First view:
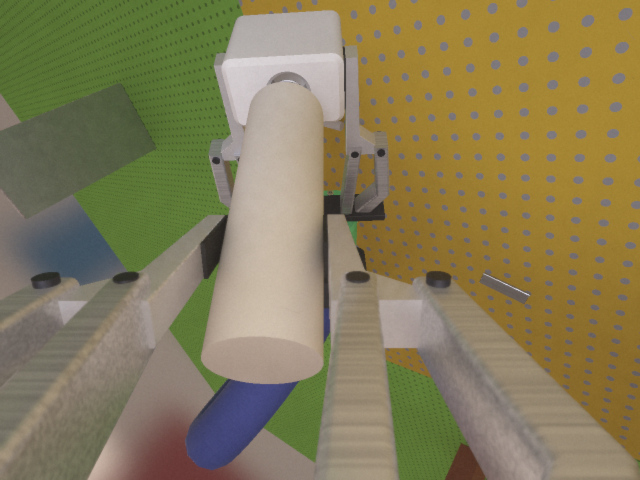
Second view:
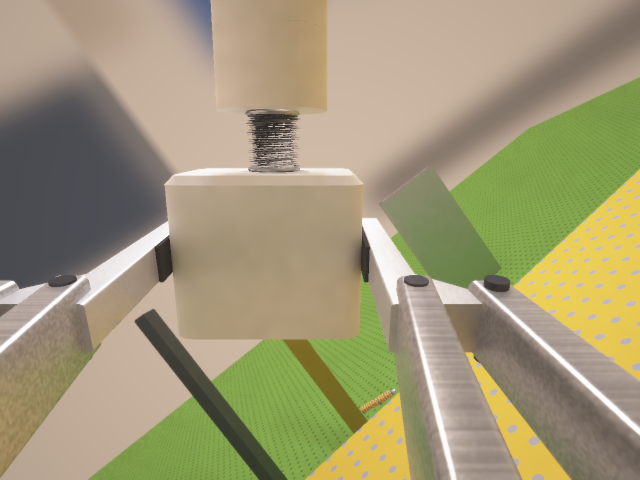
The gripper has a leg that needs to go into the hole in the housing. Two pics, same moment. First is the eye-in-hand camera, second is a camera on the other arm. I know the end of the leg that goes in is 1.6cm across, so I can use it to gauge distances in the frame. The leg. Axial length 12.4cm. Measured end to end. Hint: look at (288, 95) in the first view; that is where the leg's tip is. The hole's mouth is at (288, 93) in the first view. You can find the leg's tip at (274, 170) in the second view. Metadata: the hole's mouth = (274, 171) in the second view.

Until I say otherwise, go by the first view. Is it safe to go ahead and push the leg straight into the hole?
Not yet. Shift the leg 0.6 mm to the near side. Then push it straight in.
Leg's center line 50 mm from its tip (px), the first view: (281, 168)
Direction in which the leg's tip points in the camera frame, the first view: [0.00, -0.78, 0.63]
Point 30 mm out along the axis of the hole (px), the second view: (271, 63)
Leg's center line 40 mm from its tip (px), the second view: (270, 22)
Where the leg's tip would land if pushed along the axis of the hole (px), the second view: (274, 171)
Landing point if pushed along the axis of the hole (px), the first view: (288, 94)
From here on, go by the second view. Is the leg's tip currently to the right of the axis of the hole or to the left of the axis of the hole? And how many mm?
Left, 0.2 mm
